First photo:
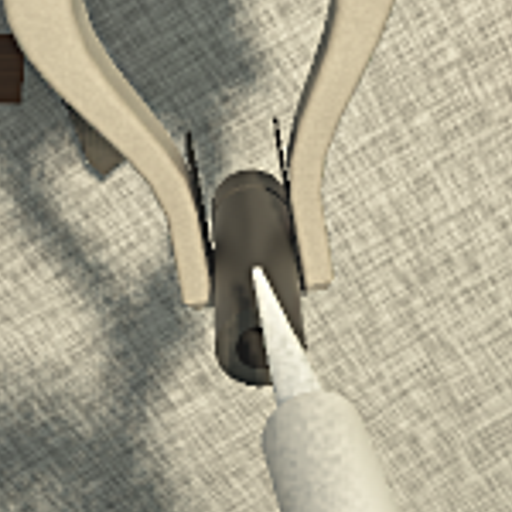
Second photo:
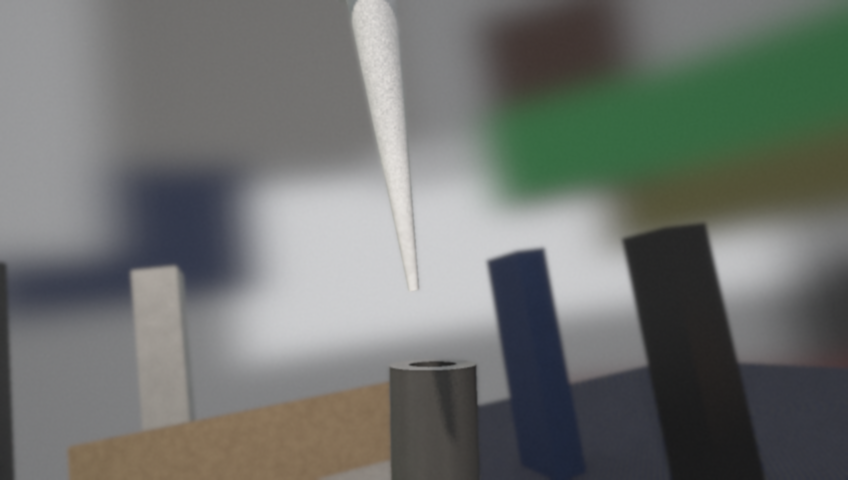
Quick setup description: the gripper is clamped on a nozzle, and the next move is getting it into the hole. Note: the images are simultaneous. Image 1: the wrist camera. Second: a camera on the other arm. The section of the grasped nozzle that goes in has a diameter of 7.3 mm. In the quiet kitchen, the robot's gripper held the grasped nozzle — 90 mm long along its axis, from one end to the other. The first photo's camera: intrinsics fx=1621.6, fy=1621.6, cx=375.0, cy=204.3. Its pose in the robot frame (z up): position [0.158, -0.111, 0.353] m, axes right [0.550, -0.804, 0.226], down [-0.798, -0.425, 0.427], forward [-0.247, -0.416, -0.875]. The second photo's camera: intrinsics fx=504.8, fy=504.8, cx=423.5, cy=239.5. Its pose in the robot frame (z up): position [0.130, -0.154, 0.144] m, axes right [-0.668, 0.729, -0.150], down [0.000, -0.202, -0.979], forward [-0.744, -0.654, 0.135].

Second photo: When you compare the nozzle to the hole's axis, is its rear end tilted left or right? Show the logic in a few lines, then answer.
Leading end at (414, 291)
30 mm back along its center line: (382, 70)
If it were straight, that would be at (409, 67)
The difference has a component of 27.2 px left
At about 7.41 px/mm, that's 27.2 / 7.41 = 3.7 mm
Its rear end leans asin(3.7 / 30) = 7° that way, so its leading end points right
So: left

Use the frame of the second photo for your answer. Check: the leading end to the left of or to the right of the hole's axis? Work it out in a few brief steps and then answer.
Leading end at (414, 291), hole at (432, 364)
Gap along the axis ≈ 11.6 mm
Pushed straight in, it lands at (415, 384)
Its miss has a component of 16.9 px left
Scale that way ≈ 6.94 px/mm
Offset = 16.9 / 6.94 = 2.4 mm
So: left

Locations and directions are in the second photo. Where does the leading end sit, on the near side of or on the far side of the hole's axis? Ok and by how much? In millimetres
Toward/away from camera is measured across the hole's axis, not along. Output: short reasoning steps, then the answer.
The second photo: leading end at (414, 291), hole at (432, 364)
The first photo: leading end at (257, 271), hole at (260, 347)
Let g be the gap along the axis, d the offset away from the second photo's camera, and s the offset to the right in the second photo
s ≈ -2.4 mm
In the second photo it looks 9.1 mm out along the axis: 0.99 g + 0.12 d = 9.1
In the first photo it looks -11.0 mm out along the axis: 0.51 g + 0.85 d + 0.1 s = -11.0
Solving: g = 11.6 mm, d = -19.6 mm
So: 19.6 mm to the near side
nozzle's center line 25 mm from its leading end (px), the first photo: (286, 359)
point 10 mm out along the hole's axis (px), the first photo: (263, 381)
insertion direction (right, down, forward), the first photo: [-0.10, -0.44, 0.89]
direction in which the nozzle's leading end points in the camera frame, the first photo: [-0.22, -0.42, 0.88]
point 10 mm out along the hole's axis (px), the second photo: (431, 302)
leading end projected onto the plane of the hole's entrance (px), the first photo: (254, 235)
